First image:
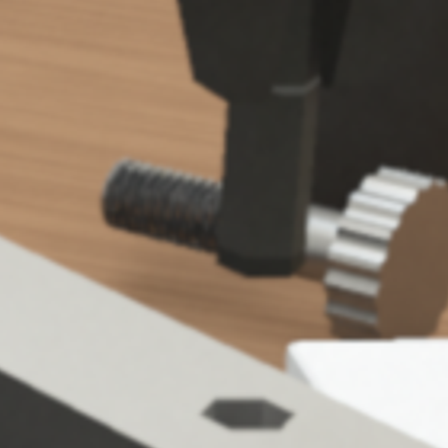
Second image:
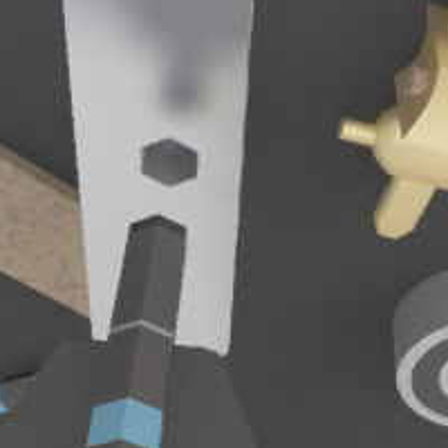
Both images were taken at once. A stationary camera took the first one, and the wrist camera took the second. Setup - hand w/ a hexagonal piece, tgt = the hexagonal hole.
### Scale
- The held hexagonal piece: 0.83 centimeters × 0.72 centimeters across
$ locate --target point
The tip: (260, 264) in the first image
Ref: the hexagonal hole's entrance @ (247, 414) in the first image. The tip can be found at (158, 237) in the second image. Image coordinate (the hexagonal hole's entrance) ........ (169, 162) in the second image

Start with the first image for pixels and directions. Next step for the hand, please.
It's lined up and straight, so push it straight in.

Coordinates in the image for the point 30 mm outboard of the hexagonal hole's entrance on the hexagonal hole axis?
(270, 102)

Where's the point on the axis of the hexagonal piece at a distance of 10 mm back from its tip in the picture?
(268, 159)

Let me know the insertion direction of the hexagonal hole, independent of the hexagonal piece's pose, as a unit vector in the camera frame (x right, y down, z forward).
[-0.07, 0.90, 0.42]

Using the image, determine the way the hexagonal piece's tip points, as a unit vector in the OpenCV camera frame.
[-0.07, 0.90, 0.42]

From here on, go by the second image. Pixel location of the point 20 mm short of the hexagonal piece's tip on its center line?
(138, 362)

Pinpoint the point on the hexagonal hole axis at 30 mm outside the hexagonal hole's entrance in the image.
(141, 330)

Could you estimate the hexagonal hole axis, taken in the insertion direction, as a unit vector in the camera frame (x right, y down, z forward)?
[0.03, -0.68, 0.73]

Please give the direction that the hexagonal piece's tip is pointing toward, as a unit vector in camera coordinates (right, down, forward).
[0.03, -0.68, 0.73]

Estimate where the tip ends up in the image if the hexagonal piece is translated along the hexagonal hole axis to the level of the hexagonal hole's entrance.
(170, 162)

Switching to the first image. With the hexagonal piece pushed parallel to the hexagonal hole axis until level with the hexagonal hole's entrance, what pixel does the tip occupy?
(249, 413)
